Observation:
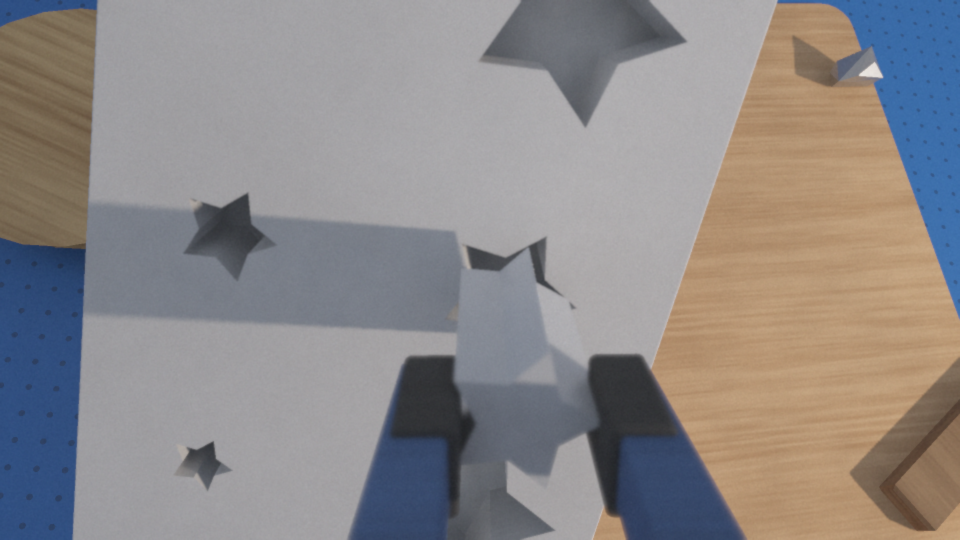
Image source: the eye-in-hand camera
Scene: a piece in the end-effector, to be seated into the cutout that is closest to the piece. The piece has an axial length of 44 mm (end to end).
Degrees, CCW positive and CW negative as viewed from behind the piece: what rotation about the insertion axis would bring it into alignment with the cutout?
-13°
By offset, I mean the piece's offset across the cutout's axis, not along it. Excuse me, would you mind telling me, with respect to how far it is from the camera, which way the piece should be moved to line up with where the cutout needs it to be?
Farther from the camera
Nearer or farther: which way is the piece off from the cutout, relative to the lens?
Nearer
